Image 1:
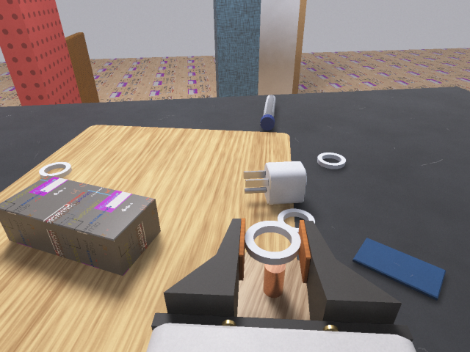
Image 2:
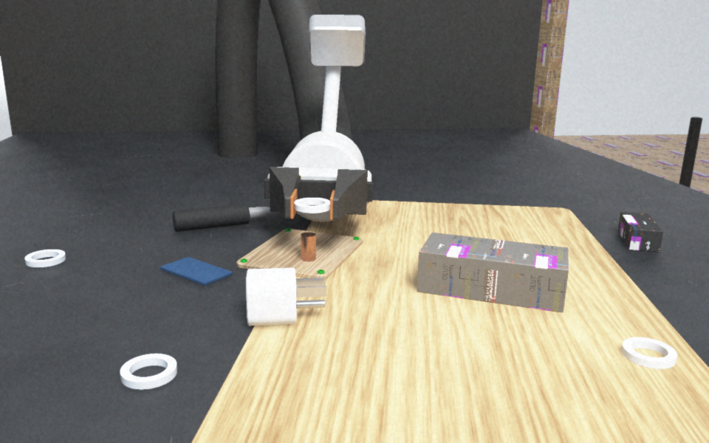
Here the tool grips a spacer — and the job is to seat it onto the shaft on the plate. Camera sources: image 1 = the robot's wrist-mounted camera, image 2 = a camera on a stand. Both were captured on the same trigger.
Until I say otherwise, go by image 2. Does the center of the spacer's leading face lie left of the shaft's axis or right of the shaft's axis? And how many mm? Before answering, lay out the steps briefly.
Bottom at (312, 208), shaft at (308, 234)
Gap along the axis ≈ 18.9 mm
Pushed straight on, it lands at (312, 232)
Its miss has a component of 4.4 px right
Scale that way ≈ 1.34 px/mm
Offset = 4.4 / 1.34 = 3.3 mm
So: 3.3 mm right
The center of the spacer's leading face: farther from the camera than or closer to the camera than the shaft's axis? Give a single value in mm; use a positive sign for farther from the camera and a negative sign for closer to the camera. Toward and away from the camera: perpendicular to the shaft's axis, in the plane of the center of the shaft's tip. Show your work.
Image 2: bottom at (312, 208), shaft at (308, 234)
Image 1: bottom at (272, 244), shaft at (275, 265)
Let g be the gap along the axis, d the offset away from image 2's camera, and s the offset to the right in image 2
s ≈ 3.3 mm
In image 2 it looks 19.4 mm out along the axis: 0.95 g + 0.32 d = 19.4
In image 1 it looks 9.3 mm out along the axis: 0.69 g - 0.71 d - 0.15 s = 9.3
Solving: g = 18.9 mm, d = 4.6 mm
So: 4.6
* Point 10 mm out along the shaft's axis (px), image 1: (276, 251)
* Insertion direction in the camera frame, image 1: [0.01, 0.86, 0.51]
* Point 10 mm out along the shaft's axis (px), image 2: (308, 221)
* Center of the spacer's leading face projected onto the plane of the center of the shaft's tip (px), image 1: (270, 271)
